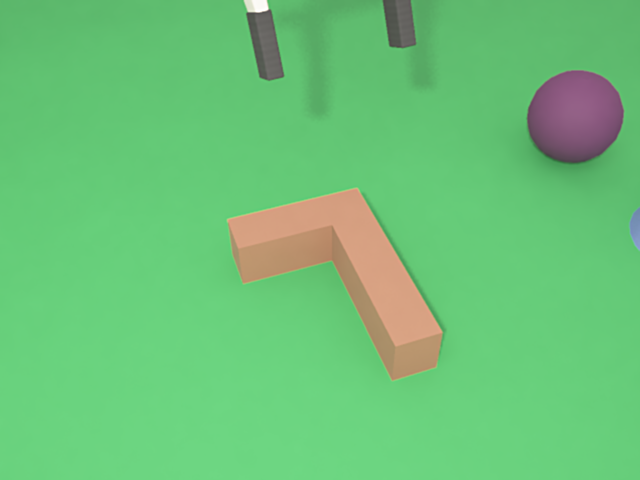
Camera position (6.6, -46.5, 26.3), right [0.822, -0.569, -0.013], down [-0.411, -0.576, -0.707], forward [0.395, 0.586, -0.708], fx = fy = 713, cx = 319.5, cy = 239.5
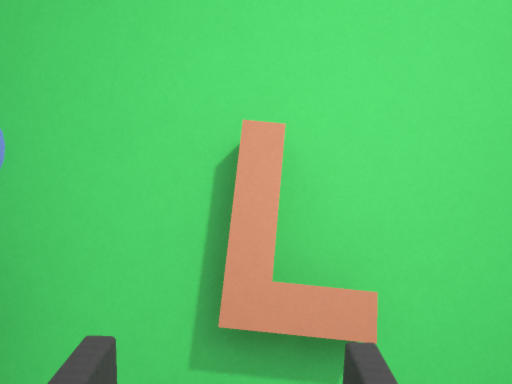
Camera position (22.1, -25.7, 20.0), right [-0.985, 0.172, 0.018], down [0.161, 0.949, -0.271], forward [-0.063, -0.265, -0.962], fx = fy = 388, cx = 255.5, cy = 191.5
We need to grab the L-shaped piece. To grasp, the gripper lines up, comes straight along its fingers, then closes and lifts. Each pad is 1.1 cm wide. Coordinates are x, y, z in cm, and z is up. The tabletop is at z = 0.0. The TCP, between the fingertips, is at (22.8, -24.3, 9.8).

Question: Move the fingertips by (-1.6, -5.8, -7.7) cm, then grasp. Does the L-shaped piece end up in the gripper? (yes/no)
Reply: yes

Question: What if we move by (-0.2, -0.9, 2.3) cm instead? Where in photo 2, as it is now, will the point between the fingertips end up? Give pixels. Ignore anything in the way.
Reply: (226, 332)

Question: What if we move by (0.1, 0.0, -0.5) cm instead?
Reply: (228, 362)

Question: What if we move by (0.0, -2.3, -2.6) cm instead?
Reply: (223, 276)

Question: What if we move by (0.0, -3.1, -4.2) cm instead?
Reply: (223, 258)
